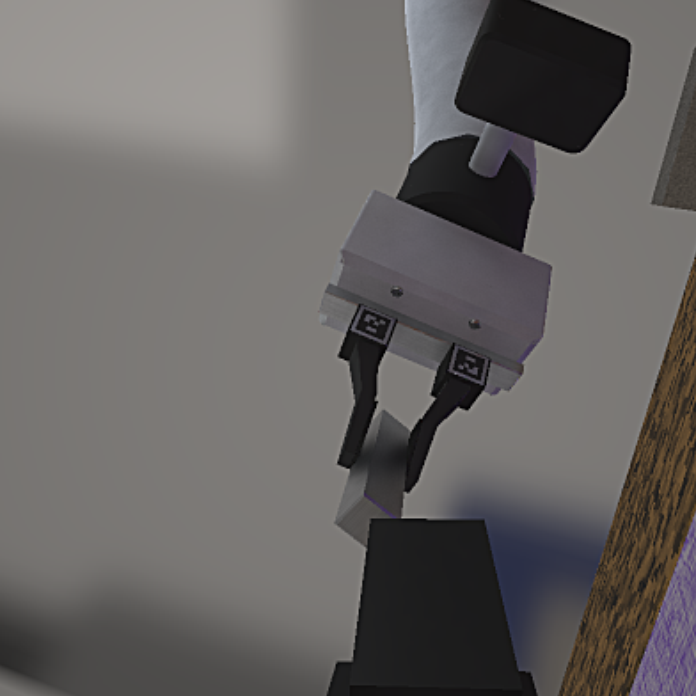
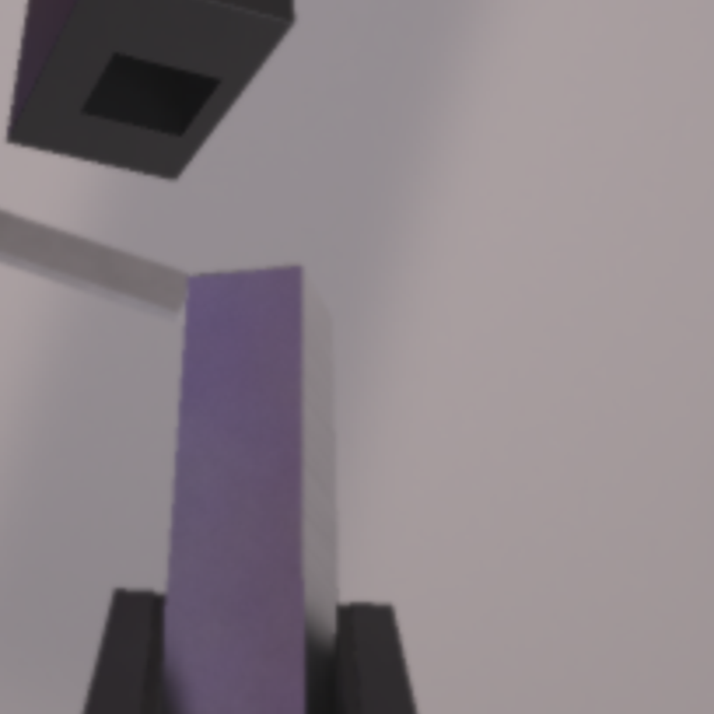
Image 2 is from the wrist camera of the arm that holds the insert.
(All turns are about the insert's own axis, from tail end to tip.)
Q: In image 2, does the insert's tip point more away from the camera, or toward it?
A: Away
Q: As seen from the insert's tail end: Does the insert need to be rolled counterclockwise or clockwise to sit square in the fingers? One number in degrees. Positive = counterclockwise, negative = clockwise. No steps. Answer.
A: -17
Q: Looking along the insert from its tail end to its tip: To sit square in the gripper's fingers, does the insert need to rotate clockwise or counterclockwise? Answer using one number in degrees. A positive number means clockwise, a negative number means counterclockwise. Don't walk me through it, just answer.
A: +17
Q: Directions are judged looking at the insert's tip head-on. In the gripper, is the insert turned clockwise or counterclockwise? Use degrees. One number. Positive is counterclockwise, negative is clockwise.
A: -17
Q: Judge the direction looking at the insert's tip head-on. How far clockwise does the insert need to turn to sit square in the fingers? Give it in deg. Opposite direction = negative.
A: -17
